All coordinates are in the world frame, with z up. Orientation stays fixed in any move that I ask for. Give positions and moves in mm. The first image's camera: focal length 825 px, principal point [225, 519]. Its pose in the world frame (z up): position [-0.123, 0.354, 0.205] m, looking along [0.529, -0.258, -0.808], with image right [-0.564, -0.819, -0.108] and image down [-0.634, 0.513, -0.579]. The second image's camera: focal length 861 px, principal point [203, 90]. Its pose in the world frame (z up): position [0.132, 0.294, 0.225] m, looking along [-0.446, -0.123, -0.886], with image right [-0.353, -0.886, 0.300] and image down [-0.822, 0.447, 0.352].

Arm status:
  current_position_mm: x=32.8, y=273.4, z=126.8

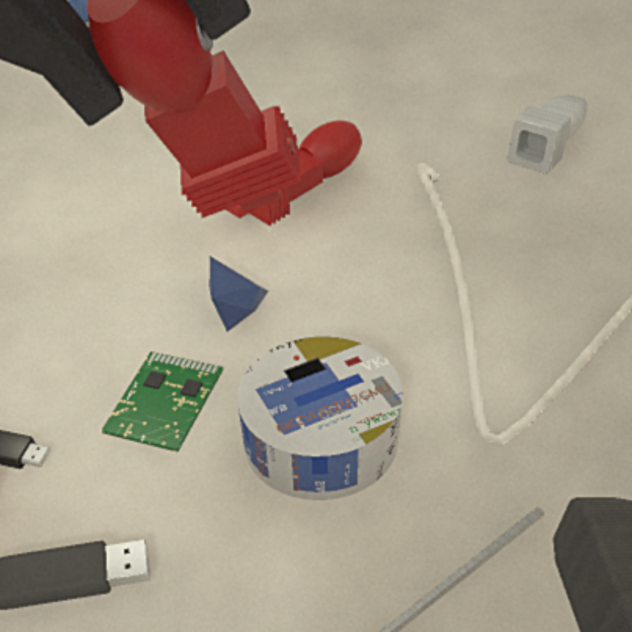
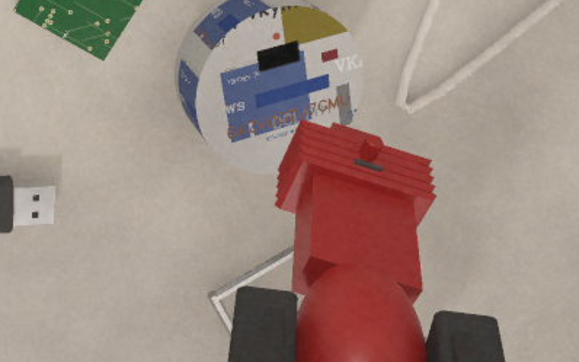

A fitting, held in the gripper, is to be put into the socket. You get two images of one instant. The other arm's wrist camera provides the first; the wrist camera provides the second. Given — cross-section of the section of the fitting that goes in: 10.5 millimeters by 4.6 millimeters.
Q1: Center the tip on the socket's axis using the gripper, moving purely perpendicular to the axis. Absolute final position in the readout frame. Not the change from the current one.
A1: x=26.6, y=267.0, z=126.8
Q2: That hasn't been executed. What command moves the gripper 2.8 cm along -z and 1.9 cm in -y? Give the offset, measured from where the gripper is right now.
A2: x=0.0, y=-19.0, z=-28.0
